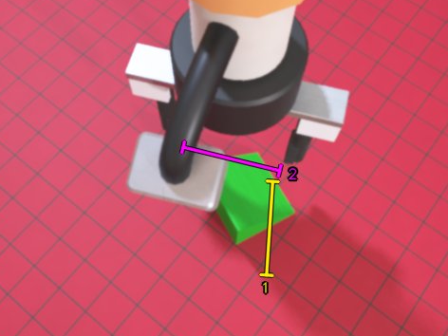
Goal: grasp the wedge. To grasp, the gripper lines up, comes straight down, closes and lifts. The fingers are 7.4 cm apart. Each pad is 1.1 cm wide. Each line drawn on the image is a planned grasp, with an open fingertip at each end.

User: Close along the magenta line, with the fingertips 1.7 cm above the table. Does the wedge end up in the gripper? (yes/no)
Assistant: no
